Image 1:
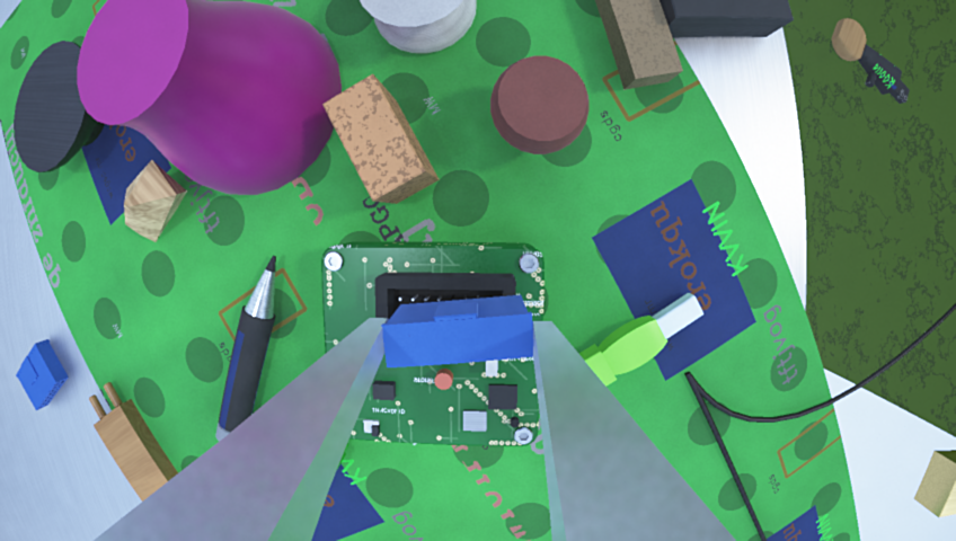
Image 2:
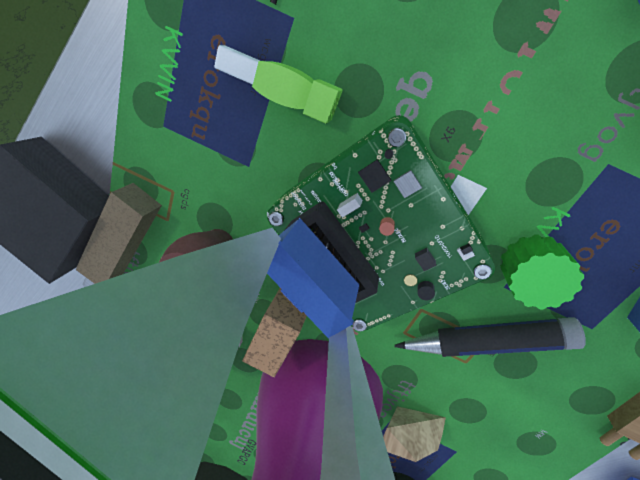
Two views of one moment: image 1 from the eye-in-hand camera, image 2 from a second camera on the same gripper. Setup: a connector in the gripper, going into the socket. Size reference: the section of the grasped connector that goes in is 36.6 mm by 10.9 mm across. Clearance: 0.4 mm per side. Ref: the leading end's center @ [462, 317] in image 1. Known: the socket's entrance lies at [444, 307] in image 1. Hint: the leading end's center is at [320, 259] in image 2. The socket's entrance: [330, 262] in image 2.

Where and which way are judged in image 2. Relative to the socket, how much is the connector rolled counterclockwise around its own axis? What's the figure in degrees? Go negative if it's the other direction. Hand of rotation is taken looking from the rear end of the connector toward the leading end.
5

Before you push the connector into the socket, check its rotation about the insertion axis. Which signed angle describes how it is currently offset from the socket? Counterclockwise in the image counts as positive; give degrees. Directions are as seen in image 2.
+5°

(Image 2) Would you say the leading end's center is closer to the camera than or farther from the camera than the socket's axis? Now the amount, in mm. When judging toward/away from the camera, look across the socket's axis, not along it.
closer, 4.6 mm

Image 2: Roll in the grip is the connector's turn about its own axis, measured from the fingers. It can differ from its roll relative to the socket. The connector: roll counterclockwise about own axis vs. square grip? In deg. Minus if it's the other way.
5

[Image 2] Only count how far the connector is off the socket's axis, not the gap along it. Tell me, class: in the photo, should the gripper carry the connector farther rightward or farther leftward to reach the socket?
It should carry it farther rightward.

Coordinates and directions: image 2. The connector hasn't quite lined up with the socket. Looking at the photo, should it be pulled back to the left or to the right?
It should be pulled back to the right.

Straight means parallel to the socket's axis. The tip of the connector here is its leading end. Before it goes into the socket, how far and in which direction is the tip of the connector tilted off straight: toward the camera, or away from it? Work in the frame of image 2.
2° away from the camera

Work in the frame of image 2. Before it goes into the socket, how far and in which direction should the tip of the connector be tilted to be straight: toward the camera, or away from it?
2° toward the camera
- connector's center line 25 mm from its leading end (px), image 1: [458, 340]
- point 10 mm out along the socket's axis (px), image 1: [441, 313]
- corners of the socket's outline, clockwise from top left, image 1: [387, 288], [503, 290], [502, 326], [387, 323]
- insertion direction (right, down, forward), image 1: [0.03, -0.11, 0.99]
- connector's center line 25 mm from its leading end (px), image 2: [305, 291]
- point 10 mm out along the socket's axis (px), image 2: [325, 274]
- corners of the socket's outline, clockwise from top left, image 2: [294, 235], [315, 222], [365, 289], [344, 299]
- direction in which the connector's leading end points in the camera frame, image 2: [0.21, -0.40, 0.89]
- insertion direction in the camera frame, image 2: [0.22, -0.43, 0.87]
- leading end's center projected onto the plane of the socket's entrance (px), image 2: [324, 250]
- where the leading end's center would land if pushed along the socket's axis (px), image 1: [463, 312]

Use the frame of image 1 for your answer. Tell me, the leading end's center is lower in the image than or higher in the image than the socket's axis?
lower

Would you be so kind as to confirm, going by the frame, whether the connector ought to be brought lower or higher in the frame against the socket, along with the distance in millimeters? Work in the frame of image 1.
Higher, 1.4 mm

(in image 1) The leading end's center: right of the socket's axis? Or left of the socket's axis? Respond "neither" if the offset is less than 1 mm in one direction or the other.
right

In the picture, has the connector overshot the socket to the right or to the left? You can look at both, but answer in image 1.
It has overshot to the right.
